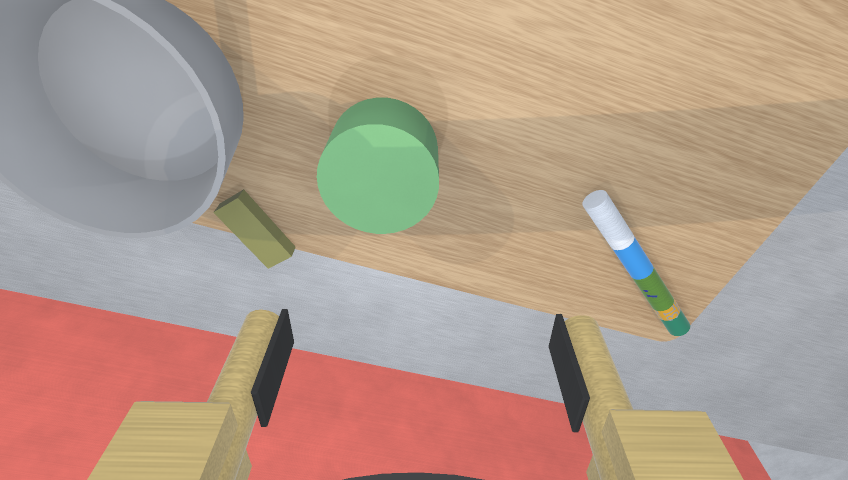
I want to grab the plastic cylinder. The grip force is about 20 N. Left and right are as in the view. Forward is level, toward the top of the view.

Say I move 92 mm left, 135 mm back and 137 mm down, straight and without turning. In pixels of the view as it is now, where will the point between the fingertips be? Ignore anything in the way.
[295, 325]

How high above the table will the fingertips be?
25 mm

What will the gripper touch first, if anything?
Nothing

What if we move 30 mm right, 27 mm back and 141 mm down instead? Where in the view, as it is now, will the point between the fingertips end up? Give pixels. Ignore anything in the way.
[475, 189]

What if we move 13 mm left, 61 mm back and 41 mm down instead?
[394, 360]

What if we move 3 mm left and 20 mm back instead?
[413, 370]

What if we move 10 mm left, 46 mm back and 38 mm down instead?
[399, 341]
